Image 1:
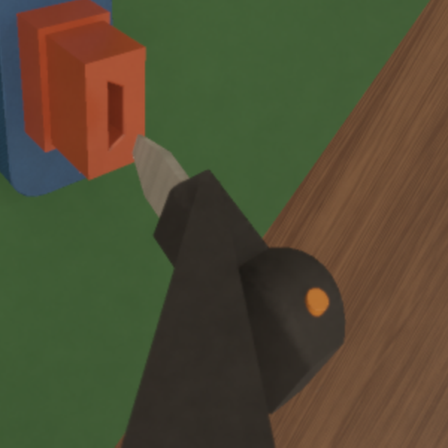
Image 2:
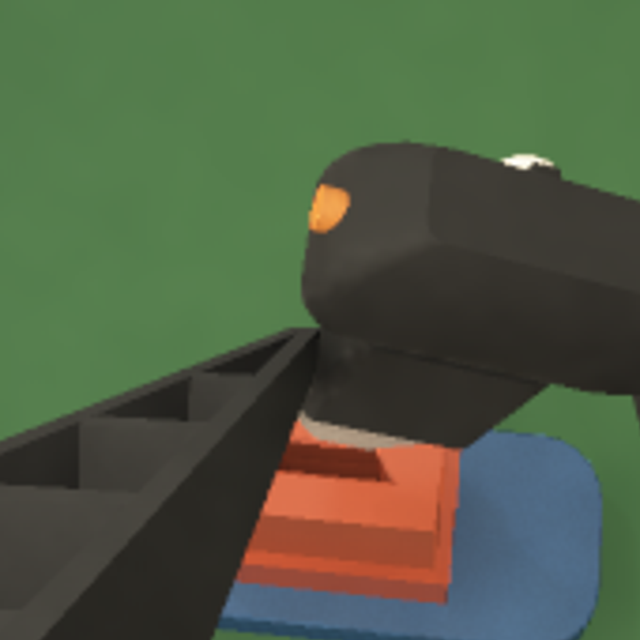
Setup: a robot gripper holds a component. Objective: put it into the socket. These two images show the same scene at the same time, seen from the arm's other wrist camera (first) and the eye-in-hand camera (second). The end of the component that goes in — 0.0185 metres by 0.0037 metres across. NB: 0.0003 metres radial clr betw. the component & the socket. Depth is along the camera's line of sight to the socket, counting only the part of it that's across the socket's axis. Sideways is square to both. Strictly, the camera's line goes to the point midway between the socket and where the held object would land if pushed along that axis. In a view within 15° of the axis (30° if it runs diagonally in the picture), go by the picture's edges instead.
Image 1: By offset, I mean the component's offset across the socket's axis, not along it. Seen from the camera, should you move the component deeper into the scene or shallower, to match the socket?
Shallower
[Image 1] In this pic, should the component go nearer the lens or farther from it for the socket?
Nearer
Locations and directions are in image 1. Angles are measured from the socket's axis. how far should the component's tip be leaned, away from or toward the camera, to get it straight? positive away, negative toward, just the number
+18°
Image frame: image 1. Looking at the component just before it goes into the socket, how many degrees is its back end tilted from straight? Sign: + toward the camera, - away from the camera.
-18°
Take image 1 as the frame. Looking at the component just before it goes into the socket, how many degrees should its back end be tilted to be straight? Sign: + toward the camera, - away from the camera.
+18°
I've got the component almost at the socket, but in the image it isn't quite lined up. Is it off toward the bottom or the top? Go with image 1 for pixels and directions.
bottom
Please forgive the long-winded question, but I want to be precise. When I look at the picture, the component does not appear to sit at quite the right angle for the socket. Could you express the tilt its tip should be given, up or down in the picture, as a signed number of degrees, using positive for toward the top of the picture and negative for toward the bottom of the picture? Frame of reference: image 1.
-13°
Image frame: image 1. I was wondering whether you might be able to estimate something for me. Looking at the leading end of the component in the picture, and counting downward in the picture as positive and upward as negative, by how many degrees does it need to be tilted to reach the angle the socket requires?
+13°
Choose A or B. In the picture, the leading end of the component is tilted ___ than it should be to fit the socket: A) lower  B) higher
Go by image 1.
B
